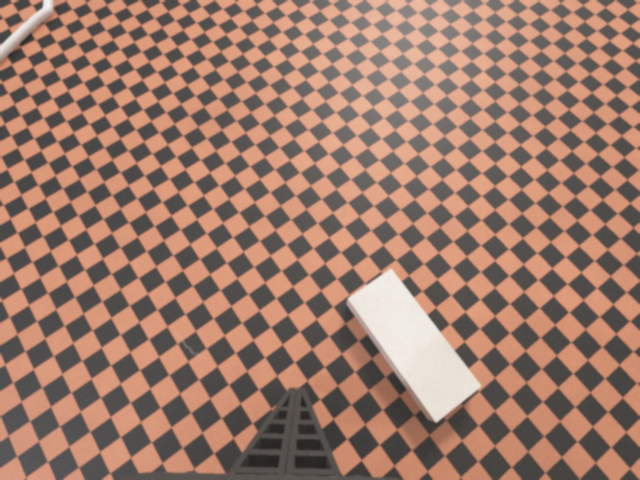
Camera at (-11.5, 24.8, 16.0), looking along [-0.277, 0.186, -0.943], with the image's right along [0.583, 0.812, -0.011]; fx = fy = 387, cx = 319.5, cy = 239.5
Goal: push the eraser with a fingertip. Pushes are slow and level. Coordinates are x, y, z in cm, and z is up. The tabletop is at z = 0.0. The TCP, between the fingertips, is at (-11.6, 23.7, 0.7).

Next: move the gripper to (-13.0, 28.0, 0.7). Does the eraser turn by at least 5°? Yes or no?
Yes
